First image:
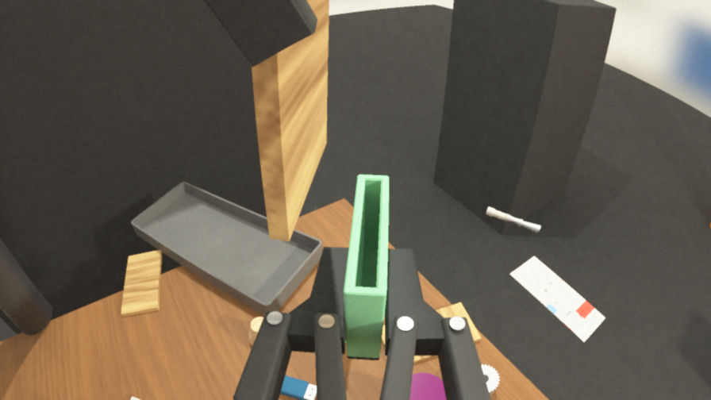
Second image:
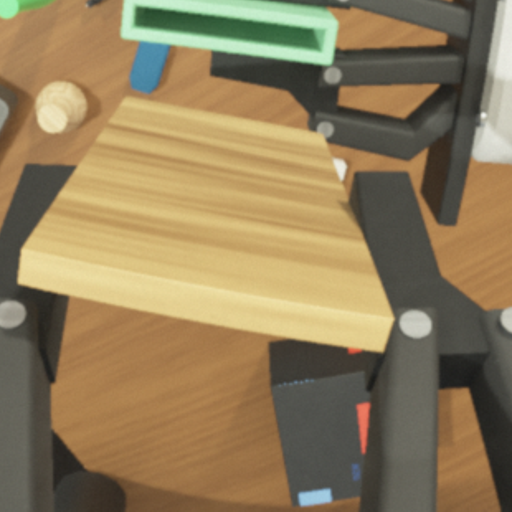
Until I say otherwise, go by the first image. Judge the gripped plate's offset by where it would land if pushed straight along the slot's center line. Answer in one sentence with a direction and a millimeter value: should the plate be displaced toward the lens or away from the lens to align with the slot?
It should be displaced 1.8 mm toward the lens.
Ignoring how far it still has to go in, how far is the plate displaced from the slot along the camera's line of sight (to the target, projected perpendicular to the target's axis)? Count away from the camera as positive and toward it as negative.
+1.8 mm
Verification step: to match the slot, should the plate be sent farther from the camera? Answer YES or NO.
NO
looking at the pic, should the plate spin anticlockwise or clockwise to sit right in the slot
anticlockwise
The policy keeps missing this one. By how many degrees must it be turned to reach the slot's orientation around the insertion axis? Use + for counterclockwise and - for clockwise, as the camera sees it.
3°
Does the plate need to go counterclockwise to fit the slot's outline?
Yes
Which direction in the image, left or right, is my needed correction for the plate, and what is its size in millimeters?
Right, 19.5 mm
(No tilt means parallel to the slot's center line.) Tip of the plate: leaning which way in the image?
Left
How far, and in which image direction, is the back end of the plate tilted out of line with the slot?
3° to the right
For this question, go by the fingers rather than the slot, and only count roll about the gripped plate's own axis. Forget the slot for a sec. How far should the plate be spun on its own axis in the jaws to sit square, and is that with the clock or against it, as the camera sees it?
10 degrees against the clock
